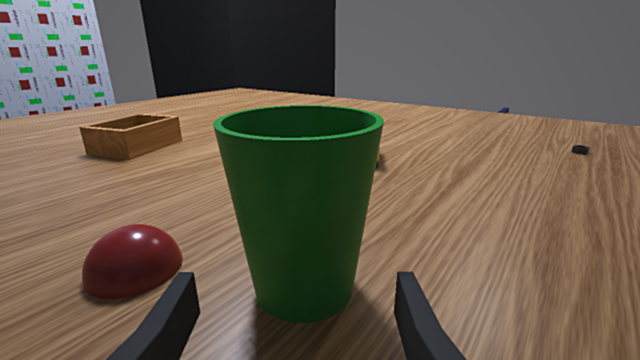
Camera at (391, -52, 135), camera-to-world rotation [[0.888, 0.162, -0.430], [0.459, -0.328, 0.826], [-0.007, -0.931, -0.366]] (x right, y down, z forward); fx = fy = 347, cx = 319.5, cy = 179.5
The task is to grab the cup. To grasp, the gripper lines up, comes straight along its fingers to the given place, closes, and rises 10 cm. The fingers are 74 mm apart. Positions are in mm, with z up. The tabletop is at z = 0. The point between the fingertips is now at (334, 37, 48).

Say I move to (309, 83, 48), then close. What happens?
It's held firmly, and lifts cleanly.
